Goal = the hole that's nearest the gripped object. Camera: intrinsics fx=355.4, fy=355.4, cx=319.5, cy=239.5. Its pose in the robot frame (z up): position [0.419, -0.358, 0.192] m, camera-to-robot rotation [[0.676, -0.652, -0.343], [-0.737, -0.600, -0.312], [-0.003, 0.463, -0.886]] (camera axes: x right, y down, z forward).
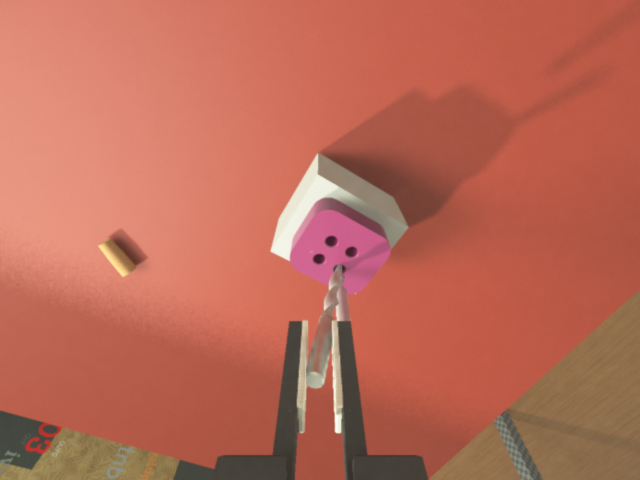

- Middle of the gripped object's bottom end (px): [338, 274]
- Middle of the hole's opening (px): [331, 241]
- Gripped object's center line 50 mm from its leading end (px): [322, 341]
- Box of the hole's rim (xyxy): [325, 236, 338, 247]
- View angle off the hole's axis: 28 deg
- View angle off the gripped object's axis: 28 deg
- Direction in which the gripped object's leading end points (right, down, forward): [0.15, -0.37, 0.92]
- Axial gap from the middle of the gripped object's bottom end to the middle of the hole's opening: 32 mm
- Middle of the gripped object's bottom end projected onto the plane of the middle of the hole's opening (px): [335, 242]
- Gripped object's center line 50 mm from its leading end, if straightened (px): [344, 354]
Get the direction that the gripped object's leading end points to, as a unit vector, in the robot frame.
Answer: [0.03, -0.17, -0.98]
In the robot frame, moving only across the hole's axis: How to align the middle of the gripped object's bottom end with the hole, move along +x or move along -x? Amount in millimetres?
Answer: -x, 1 mm
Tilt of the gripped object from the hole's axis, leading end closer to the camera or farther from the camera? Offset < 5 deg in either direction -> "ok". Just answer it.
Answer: Farther
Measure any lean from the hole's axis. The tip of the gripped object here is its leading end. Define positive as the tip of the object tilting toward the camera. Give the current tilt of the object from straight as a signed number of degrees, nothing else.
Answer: -6
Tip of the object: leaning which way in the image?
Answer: Right
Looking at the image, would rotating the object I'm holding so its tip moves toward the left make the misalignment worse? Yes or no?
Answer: No
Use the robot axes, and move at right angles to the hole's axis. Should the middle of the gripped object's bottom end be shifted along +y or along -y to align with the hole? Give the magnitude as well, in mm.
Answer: +y, 2 mm
